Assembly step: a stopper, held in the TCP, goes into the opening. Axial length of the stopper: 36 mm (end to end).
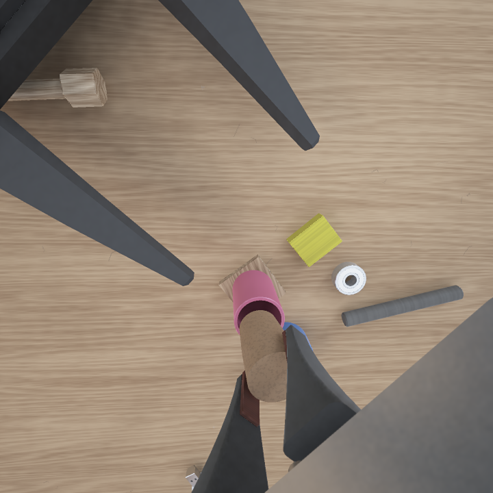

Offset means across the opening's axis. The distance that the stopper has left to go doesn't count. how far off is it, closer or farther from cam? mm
farther, 2 mm
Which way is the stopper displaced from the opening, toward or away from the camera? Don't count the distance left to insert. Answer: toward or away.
away
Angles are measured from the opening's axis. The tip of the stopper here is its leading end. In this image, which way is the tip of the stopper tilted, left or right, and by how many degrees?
Left, 6 degrees
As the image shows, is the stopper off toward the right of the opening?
No
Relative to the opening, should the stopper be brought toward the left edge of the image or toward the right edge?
It should be brought toward the right edge.
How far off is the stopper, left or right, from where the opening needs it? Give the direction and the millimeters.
1 mm left
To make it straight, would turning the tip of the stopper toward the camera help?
No
